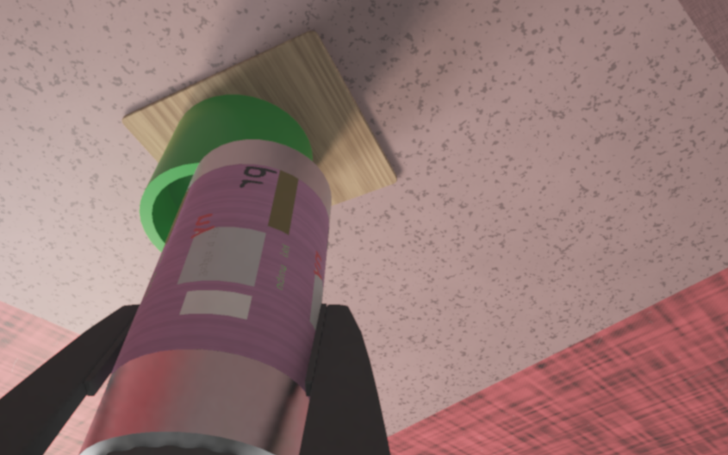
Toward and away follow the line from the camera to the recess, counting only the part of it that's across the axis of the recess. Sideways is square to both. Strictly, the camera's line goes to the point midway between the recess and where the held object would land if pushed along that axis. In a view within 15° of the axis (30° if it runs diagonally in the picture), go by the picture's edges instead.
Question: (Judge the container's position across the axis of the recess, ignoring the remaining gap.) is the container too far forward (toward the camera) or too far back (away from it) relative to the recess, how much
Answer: too far forward, 32.0 mm

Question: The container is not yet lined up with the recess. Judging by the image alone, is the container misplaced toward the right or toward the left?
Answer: Toward the right

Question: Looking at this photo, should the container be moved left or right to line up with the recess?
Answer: It should be moved left.

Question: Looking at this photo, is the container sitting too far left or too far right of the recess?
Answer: It's sitting too far right.
